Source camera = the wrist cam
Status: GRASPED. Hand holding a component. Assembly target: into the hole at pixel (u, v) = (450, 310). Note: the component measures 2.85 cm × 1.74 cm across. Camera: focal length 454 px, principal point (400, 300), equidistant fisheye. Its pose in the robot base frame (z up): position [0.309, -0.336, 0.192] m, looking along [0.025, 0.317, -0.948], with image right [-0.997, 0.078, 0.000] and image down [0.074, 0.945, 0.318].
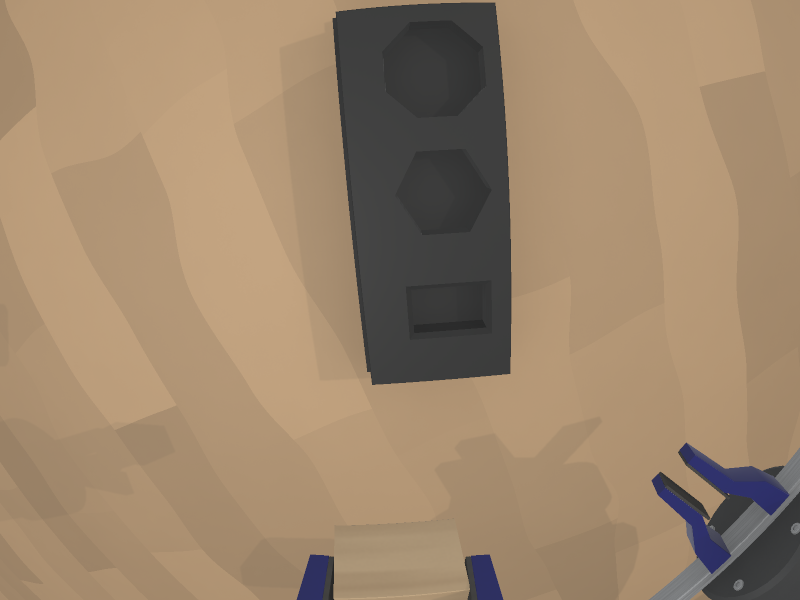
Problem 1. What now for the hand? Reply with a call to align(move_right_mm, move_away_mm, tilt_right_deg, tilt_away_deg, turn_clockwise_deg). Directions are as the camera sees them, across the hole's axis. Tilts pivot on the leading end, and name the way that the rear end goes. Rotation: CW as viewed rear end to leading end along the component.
align(24.5, -25.8, -4, -7, -5)

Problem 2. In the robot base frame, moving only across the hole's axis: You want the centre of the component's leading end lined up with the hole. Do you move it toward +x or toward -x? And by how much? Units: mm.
23 mm -x

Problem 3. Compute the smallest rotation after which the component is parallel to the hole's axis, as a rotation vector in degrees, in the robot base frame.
[7, 4, 0]

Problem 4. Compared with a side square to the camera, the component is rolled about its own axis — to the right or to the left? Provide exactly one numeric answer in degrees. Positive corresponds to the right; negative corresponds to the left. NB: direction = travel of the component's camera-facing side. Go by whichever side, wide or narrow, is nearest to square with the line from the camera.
3

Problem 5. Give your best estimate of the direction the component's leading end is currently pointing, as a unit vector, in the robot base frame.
[0.08, -0.11, -0.99]

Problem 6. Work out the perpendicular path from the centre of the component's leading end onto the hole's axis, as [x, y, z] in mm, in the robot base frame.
[-23.3, -26.9, 0.0]
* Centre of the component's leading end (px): (395, 543)
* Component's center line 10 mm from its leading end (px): (398, 575)
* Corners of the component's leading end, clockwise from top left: (334, 525), (454, 518), (448, 556), (340, 563)
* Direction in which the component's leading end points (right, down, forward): [-0.09, -0.42, 0.91]
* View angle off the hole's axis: 21°
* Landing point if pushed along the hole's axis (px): (397, 374)
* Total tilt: 8°
